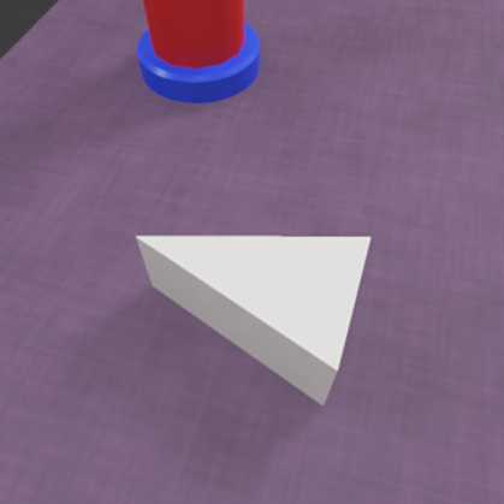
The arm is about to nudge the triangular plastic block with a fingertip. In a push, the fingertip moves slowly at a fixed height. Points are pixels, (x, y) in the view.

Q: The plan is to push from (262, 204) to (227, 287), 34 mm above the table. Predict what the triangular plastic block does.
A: It slides, and turns counterclockwise by about 40° (seen from above).
